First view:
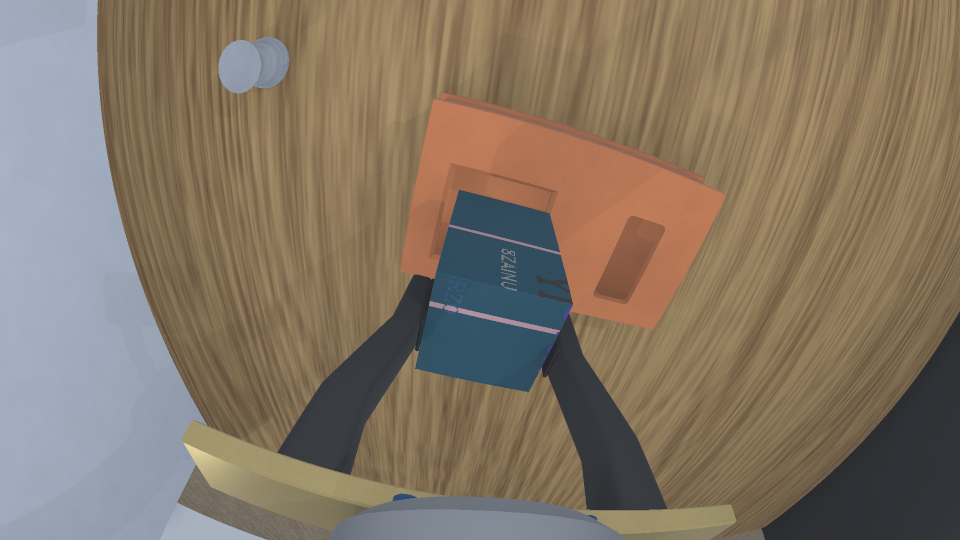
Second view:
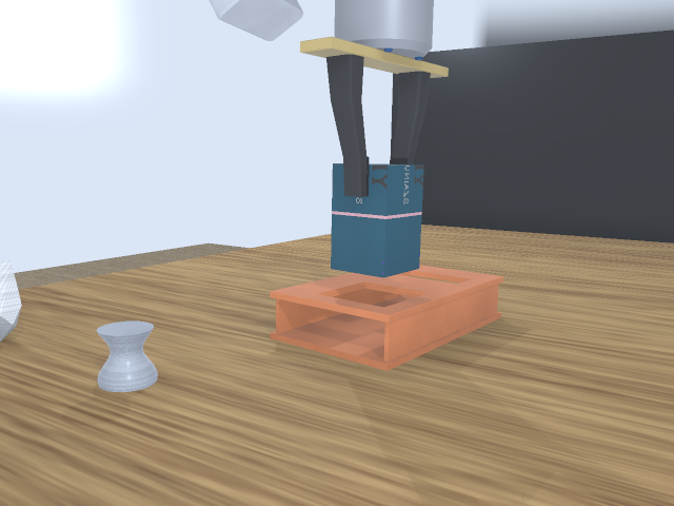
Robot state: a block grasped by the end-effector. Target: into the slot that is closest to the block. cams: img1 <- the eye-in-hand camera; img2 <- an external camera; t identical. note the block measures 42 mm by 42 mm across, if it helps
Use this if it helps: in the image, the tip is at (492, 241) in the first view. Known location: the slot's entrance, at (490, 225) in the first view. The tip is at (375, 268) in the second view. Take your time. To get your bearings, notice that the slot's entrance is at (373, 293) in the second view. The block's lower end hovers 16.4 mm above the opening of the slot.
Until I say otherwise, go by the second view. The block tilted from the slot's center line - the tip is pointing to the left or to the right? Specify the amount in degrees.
0°
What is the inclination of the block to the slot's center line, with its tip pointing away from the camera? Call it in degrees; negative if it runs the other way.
0
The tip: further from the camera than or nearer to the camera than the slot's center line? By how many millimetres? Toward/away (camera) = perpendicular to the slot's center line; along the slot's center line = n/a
further, 1.1 mm
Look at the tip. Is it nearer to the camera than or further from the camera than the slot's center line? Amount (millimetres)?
further, 1.1 mm
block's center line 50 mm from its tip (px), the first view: (489, 306)
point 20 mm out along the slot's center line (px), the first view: (489, 244)
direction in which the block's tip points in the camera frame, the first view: [0.05, -0.53, 0.85]
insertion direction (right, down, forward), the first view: [0.04, -0.52, 0.85]
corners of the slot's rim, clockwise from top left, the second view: (320, 293), (365, 282), (425, 292), (383, 306)
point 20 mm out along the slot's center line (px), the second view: (374, 263)
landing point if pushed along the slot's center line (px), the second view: (374, 293)
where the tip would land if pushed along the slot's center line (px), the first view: (493, 226)
